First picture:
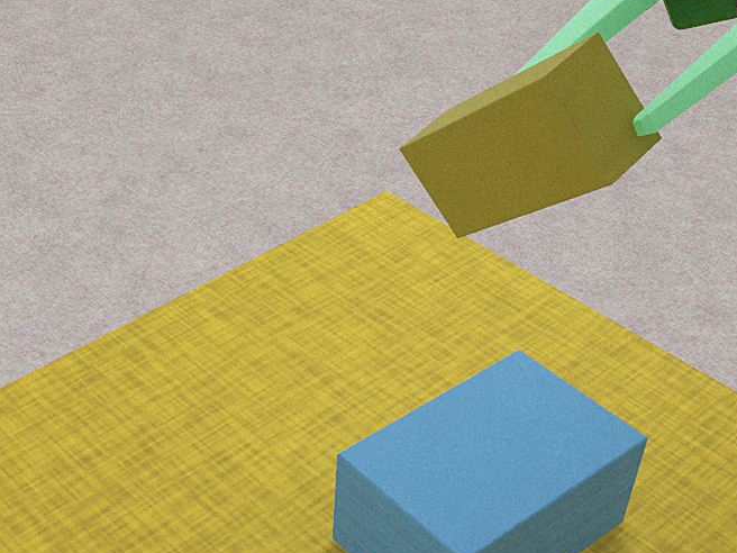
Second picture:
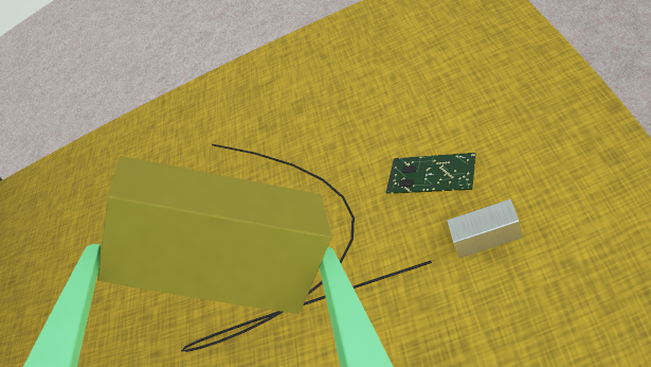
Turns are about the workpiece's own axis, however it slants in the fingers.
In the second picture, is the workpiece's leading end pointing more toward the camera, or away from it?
away

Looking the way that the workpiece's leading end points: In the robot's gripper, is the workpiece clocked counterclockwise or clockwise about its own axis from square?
clockwise

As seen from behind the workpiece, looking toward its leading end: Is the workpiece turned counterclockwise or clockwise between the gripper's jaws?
clockwise

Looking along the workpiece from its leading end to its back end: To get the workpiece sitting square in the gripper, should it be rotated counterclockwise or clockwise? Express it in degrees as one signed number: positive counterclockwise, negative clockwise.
-12

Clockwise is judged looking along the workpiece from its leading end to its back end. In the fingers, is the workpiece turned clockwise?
no
